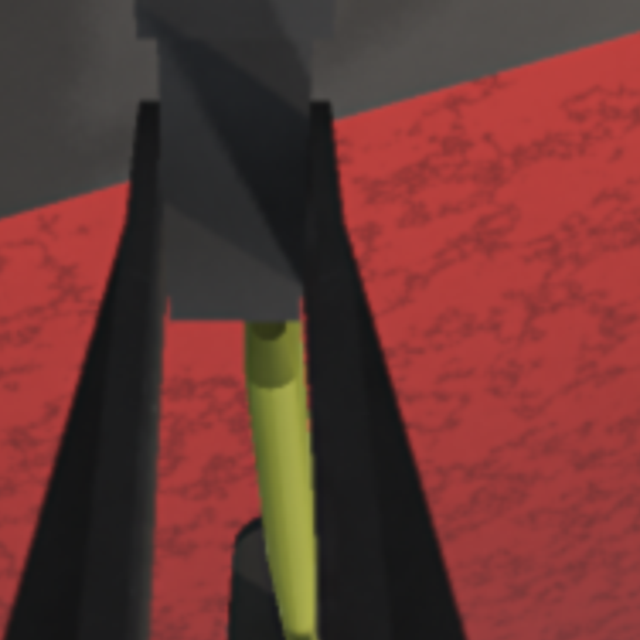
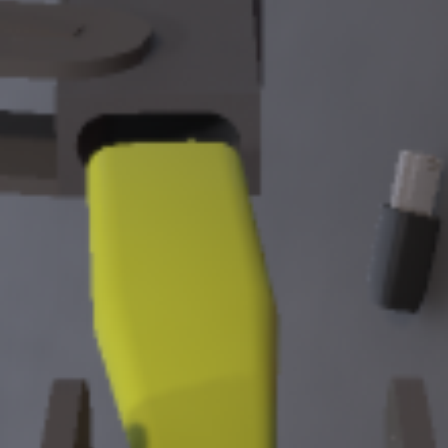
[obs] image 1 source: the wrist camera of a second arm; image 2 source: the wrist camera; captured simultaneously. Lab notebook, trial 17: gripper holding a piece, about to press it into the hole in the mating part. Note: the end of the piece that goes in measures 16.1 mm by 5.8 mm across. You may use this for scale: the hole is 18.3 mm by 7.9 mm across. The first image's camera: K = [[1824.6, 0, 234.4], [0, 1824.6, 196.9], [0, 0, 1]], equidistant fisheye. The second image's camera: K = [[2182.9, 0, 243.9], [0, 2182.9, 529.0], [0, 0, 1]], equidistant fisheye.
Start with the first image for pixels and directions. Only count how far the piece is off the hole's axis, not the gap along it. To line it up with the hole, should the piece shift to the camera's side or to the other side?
the camera's side

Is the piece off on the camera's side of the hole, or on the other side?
the other side

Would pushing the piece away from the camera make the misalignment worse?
Yes

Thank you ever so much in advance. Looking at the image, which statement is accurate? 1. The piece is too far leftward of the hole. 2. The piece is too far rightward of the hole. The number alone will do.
2

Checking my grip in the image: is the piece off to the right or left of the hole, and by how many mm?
Right, 3 mm

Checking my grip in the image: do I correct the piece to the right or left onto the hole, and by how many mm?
Left, 3 mm

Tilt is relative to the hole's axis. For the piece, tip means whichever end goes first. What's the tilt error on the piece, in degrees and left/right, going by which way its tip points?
4.1° left

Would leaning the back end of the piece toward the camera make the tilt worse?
No
